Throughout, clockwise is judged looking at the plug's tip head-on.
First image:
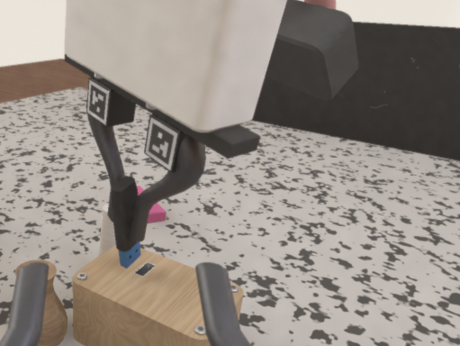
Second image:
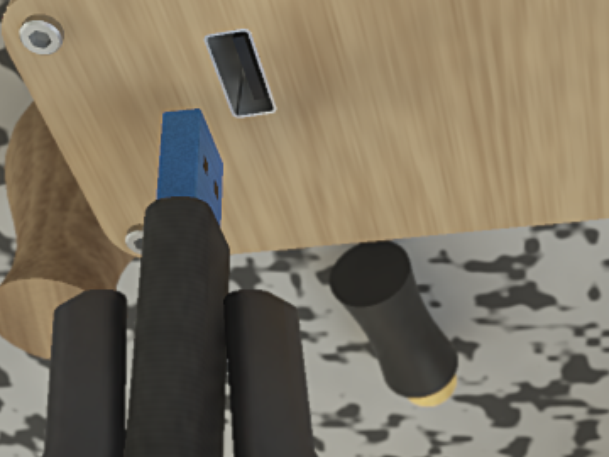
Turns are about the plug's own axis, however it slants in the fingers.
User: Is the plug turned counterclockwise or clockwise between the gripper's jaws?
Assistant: clockwise
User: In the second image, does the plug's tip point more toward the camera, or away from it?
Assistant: away
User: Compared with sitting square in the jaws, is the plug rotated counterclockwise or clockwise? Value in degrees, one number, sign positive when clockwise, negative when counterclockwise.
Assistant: 16.1
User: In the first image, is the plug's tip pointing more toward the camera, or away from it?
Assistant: away
